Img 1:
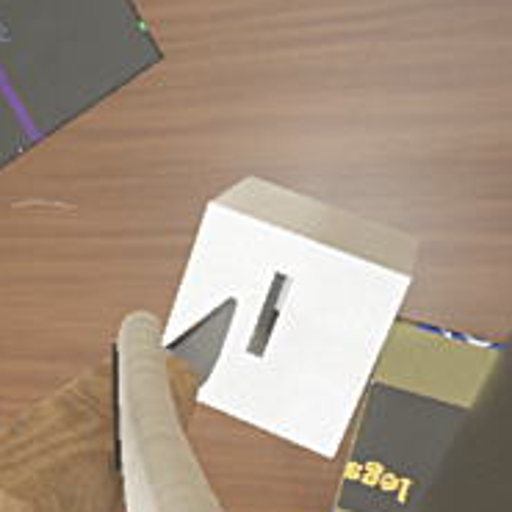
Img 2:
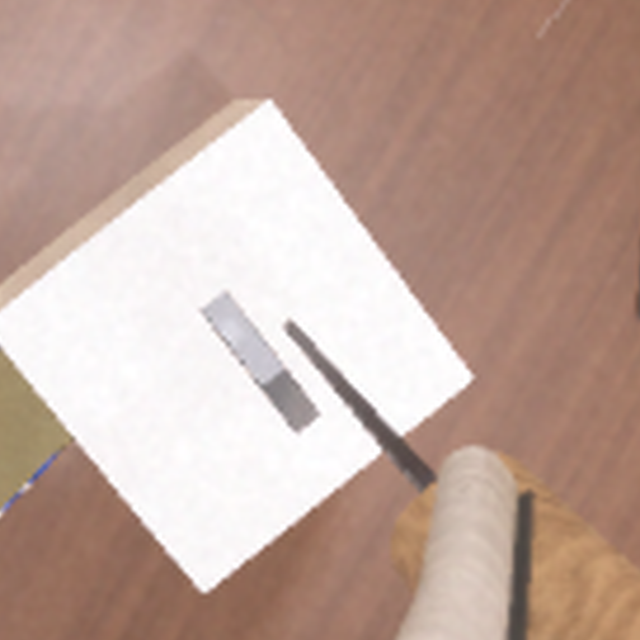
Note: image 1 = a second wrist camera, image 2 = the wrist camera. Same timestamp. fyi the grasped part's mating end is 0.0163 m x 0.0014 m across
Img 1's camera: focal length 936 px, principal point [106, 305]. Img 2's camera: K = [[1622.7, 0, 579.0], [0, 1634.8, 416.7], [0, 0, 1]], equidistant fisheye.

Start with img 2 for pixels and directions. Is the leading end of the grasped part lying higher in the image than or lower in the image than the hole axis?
higher
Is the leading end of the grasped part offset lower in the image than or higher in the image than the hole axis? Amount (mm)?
2.8 mm higher
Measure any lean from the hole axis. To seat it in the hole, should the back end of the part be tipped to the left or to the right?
left
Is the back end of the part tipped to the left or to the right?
right
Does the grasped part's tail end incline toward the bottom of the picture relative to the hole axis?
yes
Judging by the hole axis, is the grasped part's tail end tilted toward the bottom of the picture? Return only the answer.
yes
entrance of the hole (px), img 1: [268, 315]
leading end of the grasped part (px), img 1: [227, 330]
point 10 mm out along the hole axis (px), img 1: [258, 329]
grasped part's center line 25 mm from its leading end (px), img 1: [198, 357]
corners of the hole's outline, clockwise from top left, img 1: [275, 269], [294, 277], [262, 359], [244, 352]
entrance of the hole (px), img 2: [261, 363]
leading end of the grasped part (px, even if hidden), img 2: [315, 360]
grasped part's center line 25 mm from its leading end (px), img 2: [378, 430]
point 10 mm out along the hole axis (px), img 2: [272, 377]
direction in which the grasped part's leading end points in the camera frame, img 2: [-0.38, -0.29, 0.88]
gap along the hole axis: 16.7 mm
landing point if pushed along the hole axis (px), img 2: [293, 337]
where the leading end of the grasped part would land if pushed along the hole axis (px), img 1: [246, 306]
